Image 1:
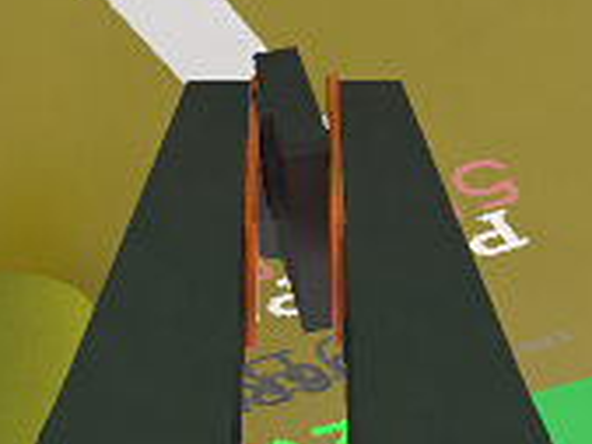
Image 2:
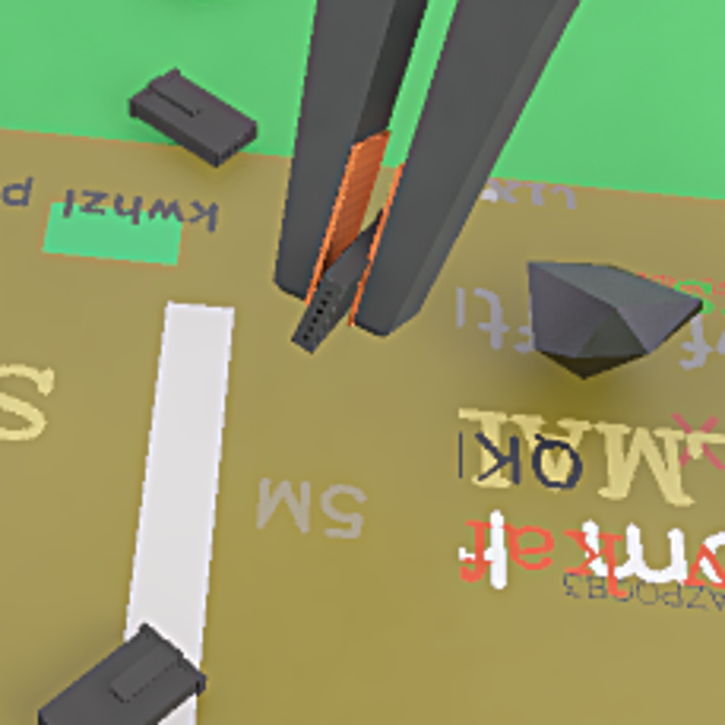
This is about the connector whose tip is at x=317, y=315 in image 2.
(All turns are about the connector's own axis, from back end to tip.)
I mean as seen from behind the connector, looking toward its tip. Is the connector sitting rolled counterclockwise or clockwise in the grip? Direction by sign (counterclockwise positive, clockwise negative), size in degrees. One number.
12
